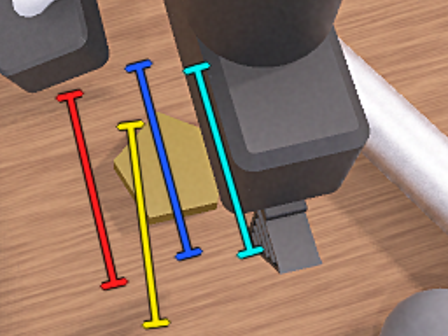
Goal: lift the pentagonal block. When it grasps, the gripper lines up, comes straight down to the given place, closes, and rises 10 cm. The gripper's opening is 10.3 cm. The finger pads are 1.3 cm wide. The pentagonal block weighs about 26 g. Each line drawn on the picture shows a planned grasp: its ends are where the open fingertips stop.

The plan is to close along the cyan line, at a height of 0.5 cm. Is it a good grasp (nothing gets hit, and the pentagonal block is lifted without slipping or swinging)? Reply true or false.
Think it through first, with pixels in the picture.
Open fingertips: (196, 68) and (250, 252)
Way in: clear.
The fingers overlap it by 0.9 cm from their tips.
They meet a corner or a slope.
That's too steep for friction to hold.
Answer: false
